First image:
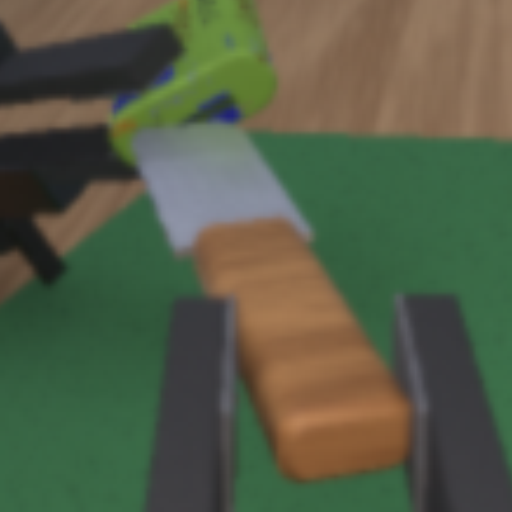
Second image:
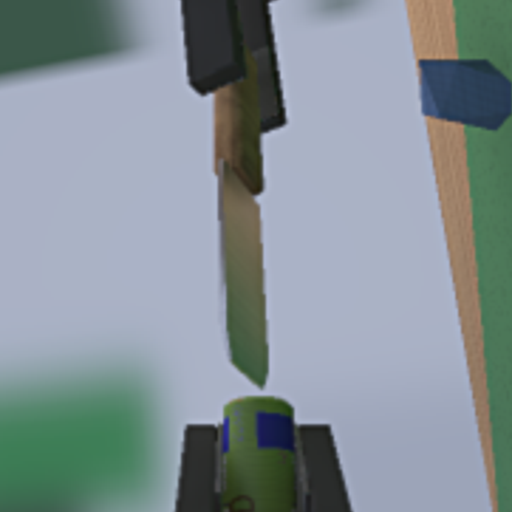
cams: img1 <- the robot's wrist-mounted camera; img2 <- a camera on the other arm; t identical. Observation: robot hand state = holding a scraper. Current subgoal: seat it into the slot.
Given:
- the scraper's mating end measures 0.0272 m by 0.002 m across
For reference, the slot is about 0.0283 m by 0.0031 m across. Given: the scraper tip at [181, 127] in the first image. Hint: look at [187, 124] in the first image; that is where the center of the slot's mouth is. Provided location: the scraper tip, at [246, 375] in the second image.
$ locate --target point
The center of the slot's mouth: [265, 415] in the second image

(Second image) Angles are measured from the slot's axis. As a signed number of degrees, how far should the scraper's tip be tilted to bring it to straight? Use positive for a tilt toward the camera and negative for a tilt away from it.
-9.3°
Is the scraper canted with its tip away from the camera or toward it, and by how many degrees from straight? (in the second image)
Tip toward the camera, 9.3°
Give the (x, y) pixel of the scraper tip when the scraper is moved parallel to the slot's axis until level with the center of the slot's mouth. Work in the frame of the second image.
[247, 416]
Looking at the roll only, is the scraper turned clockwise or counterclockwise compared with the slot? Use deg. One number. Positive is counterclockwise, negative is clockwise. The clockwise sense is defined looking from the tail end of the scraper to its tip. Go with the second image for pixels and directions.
-27.9
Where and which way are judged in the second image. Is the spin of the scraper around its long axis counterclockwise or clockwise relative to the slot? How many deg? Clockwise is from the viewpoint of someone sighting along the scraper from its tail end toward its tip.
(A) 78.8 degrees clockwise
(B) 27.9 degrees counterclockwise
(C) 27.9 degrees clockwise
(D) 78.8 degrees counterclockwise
C
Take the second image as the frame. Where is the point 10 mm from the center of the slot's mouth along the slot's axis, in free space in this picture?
[264, 380]
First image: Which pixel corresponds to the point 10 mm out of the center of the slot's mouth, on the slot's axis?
[188, 141]
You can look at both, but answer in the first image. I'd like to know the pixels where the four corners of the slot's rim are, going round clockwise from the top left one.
[137, 145], [231, 93], [237, 103], [143, 155]
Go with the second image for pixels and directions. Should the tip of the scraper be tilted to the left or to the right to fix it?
The tip should be tilted to the left.
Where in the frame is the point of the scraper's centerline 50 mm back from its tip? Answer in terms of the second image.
[241, 236]
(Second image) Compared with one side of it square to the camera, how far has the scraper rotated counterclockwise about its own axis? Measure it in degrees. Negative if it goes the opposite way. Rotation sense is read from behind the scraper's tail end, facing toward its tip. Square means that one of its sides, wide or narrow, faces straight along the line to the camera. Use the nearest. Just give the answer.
-26.1
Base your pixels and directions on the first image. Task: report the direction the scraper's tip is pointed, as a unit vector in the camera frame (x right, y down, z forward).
[-0.21, -0.27, 0.94]
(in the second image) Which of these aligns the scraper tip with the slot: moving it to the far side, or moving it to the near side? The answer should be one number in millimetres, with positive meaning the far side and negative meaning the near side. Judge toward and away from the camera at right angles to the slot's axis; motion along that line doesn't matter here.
-0.5
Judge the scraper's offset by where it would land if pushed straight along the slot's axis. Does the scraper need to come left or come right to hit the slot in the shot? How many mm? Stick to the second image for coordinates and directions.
Right, 4.9 mm
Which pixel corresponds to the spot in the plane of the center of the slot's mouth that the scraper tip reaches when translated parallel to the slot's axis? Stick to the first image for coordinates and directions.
[179, 108]
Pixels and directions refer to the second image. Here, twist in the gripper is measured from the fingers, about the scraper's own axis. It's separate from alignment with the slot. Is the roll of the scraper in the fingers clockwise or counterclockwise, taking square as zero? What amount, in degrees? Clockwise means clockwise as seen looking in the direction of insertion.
counterclockwise, 0.7 degrees
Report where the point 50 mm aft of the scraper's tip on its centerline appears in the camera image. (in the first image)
[221, 201]
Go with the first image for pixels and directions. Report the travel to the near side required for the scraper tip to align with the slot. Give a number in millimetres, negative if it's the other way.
-4.7
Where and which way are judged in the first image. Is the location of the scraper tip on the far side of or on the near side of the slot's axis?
near side
